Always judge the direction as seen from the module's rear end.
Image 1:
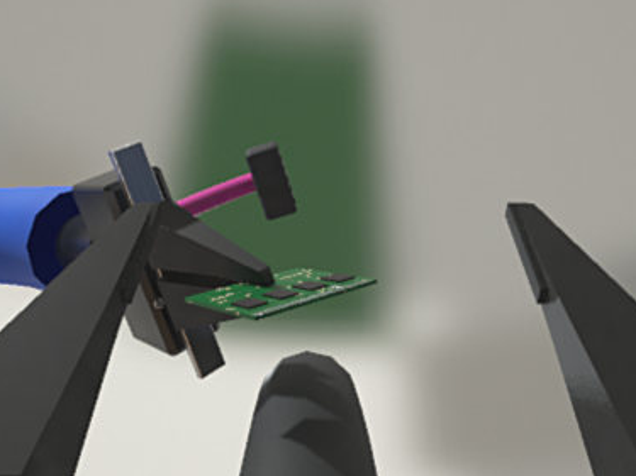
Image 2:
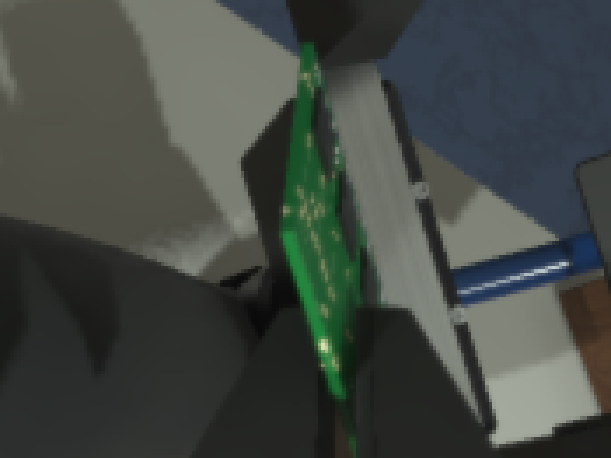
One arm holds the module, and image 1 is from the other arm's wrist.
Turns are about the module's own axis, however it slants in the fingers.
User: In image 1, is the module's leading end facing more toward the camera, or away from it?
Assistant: toward

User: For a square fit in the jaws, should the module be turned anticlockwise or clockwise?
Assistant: clockwise
